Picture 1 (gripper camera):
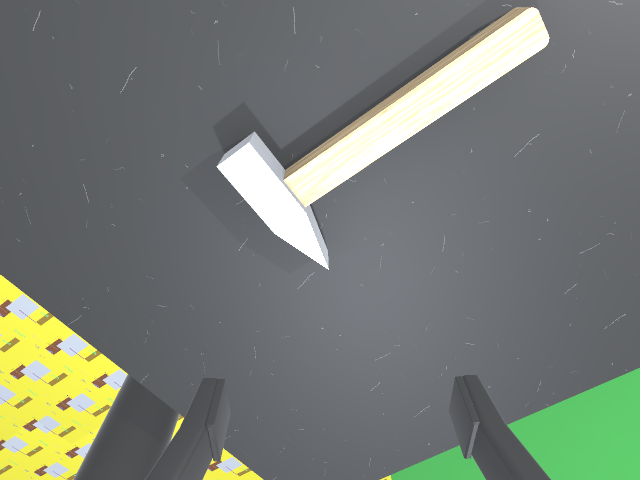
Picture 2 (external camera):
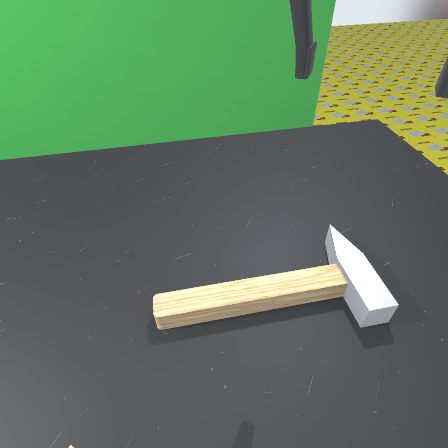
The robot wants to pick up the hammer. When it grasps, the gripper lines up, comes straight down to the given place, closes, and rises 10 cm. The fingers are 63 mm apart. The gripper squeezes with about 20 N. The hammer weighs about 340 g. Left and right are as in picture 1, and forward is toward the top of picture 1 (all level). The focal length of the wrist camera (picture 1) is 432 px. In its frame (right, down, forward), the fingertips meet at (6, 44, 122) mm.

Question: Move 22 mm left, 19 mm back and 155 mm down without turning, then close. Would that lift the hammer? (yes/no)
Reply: yes

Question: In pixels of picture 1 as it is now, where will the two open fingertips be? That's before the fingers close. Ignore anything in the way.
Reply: (241, 219) and (342, 218)

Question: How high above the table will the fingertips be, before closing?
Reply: 11 mm

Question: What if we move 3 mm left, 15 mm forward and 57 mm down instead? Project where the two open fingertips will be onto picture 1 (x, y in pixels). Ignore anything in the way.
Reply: (244, 250) and (408, 248)

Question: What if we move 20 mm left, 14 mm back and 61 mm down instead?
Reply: (211, 304) and (360, 302)
